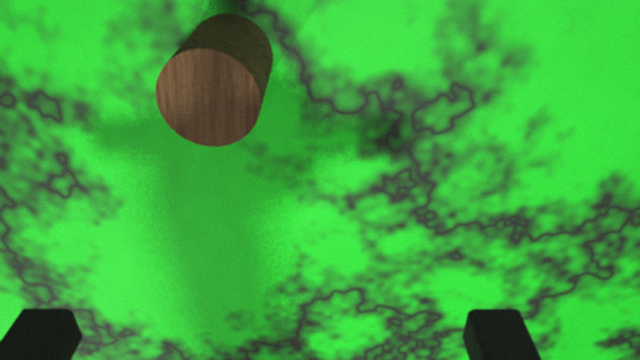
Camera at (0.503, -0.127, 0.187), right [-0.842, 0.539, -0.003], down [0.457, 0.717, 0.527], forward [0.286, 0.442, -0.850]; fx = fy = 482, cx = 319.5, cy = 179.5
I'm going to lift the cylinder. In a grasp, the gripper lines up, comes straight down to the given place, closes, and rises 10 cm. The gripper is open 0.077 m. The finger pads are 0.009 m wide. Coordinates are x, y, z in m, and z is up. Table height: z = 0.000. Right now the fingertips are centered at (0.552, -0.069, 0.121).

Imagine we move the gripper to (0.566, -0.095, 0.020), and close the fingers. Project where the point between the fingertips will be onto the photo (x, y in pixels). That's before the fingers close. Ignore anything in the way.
(222, 81)

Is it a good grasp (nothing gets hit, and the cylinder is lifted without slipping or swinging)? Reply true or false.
true
